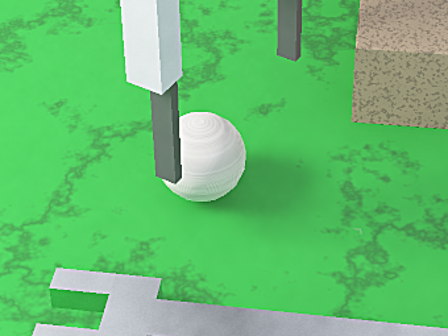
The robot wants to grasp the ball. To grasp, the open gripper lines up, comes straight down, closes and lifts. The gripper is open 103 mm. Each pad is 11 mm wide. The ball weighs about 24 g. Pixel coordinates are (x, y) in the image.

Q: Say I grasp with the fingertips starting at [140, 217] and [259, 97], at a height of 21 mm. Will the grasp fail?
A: No.
